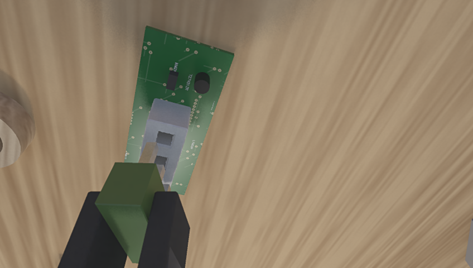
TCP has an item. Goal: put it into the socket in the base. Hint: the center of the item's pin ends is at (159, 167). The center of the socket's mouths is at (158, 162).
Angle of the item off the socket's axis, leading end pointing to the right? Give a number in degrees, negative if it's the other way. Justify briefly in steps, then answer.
Leading end at (159, 167)
20 mm back along its center line: (144, 212)
If it were straight, that would be at (150, 209)
The difference has a component of 4.9 px to the left
At about 3.07 px/mm, that's 4.9 / 3.07 = 1.6 mm
Its rear end leans asin(1.6 / 20) = 5° that way, so its leading end points to the right
Answer: +5
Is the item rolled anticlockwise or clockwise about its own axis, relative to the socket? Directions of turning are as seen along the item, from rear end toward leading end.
Anticlockwise
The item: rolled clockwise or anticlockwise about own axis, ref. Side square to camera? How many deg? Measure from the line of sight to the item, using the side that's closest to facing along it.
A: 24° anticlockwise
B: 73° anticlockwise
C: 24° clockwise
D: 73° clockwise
A
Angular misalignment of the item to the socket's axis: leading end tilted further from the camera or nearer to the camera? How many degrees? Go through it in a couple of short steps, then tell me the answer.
Leading end at (159, 167)
20 mm back along its center line: (144, 212)
If it were straight, that would be at (150, 209)
The difference has a component of 4.3 px further from the camera
At about 1.86 px/mm, that's 4.3 / 1.86 = 2.3 mm
Its rear end leans asin(2.3 / 20) = 7° that way, so its leading end points nearer to the camera
Answer: Nearer, 7°
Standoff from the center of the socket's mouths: 3.4 mm
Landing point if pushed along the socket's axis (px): (161, 161)
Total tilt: 8°
